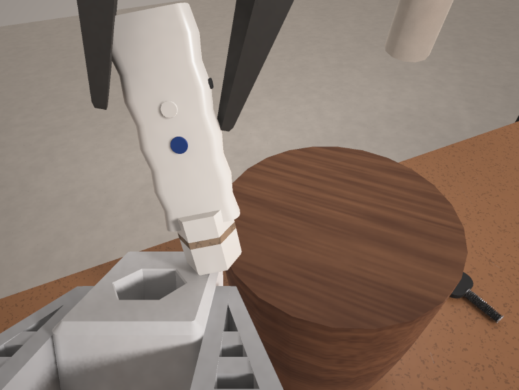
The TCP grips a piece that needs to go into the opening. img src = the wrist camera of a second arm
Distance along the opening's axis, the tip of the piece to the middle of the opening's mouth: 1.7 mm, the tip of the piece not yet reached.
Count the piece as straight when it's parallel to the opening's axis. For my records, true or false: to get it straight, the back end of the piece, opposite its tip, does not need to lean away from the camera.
False
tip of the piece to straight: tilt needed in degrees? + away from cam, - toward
-9°
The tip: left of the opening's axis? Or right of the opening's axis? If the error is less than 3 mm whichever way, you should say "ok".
Right
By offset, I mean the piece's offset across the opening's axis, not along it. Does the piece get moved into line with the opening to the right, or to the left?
left
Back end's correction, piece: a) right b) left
a
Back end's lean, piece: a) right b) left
b
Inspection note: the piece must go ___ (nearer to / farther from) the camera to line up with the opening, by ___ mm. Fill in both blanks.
Nearer to, 6 mm
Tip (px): (214, 258)
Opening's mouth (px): (149, 282)
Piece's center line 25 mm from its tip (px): (187, 162)
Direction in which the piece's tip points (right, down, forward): [0.18, 0.90, 0.40]
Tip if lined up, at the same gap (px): (149, 275)
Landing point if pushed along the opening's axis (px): (215, 265)
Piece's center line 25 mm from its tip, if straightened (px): (211, 155)
